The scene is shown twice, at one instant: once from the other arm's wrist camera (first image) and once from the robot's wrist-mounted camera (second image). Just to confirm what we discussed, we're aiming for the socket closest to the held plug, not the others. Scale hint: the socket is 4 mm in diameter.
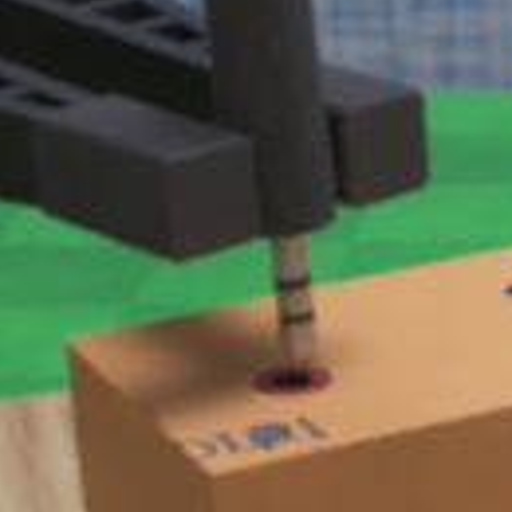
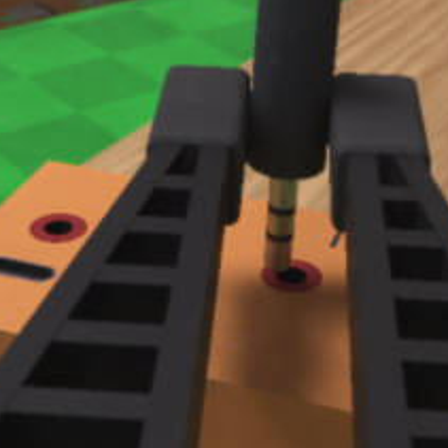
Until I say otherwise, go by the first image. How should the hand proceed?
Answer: Tilt the held plug's top 2.1 deg right, pivoting on its tip. Shift the held plug 0.10 cm left and 0.17 cm closer to the camera. Then slide it straight in.
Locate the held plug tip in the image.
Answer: [302, 359]
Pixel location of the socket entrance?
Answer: [292, 381]
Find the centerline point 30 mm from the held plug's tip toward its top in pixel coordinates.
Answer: [264, 55]
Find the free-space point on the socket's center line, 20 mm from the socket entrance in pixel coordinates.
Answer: [275, 179]
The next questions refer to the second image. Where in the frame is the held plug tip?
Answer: [276, 266]
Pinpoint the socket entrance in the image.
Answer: [291, 275]
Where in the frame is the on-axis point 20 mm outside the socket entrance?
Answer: [297, 124]
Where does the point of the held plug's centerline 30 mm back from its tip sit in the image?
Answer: [296, 35]
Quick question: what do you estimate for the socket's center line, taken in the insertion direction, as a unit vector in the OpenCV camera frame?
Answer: [-0.03, 0.97, 0.24]
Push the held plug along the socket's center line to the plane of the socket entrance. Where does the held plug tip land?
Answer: [276, 278]
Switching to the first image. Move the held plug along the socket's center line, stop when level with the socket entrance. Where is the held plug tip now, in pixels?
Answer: [303, 374]
